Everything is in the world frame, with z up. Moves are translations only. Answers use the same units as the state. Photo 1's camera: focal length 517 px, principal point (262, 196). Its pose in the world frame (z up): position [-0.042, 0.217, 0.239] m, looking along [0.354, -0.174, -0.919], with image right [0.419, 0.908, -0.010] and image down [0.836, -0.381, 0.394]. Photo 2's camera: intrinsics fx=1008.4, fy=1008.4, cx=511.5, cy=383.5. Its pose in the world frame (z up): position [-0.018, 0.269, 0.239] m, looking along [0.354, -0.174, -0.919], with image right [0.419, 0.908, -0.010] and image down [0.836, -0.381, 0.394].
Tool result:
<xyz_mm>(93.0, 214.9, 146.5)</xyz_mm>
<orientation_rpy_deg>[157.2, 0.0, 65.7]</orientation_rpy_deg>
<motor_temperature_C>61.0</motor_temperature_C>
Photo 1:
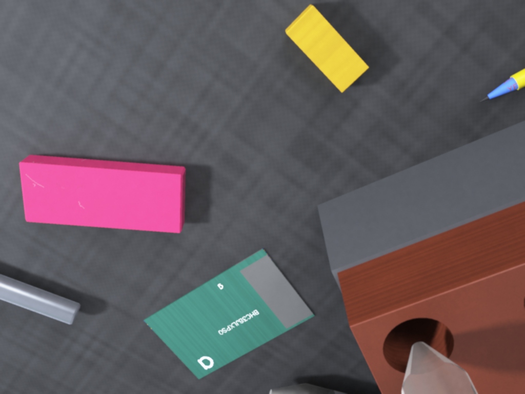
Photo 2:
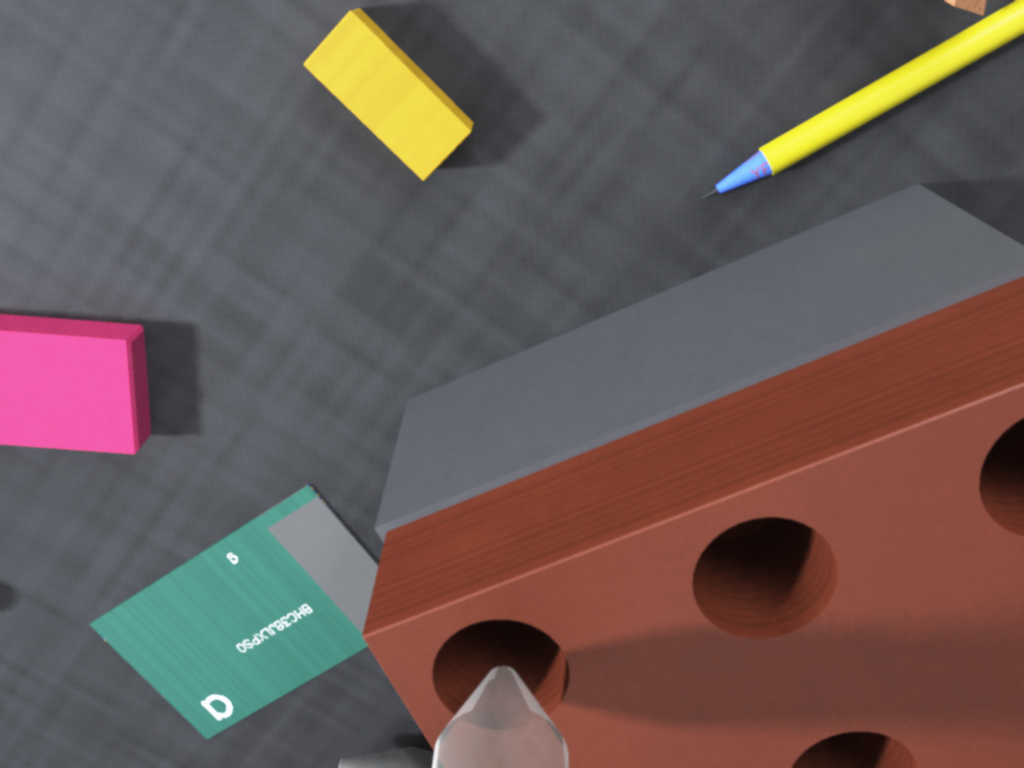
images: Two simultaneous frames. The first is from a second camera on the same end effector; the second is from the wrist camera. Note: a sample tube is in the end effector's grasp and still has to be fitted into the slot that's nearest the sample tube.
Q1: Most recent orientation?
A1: [157.2, 0.0, 65.7]
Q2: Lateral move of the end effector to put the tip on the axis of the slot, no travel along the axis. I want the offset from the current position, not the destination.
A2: (-0.5, -0.2, 0.0)
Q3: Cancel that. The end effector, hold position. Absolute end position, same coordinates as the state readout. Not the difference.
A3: (93.0, 214.9, 146.5)
